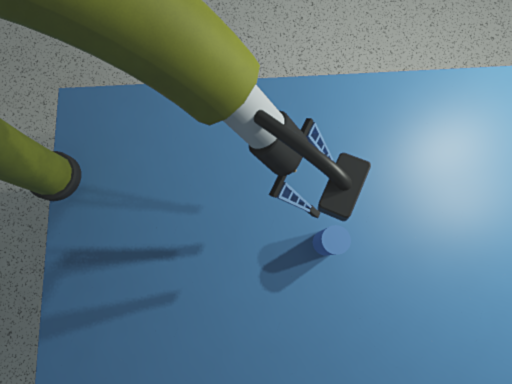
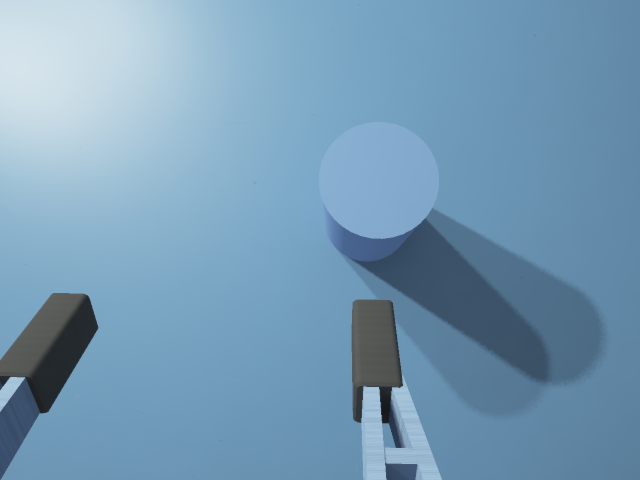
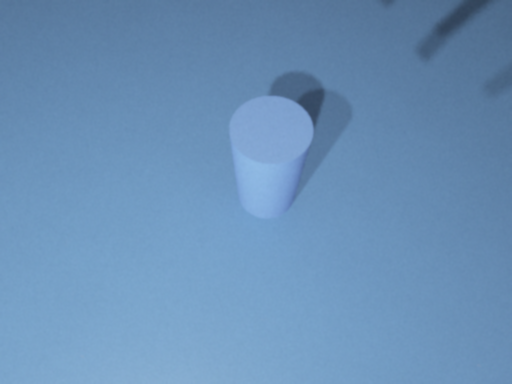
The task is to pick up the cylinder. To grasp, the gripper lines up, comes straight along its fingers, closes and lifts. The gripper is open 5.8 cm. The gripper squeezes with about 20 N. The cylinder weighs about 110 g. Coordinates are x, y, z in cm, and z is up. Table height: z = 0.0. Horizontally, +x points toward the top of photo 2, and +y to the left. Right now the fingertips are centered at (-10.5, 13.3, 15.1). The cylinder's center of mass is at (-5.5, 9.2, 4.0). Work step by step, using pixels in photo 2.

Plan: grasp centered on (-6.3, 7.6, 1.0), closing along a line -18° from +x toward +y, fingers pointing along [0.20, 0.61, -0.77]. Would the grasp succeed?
Open fingertips: (383, 285) and (416, 175)
Their height above the table: 1.0 cm
Way in: clear.
The fingers overlap it by 1.2 cm from their tips.
They meet a corner or a slope.
That's too steep for friction to hold.
Answer: No.
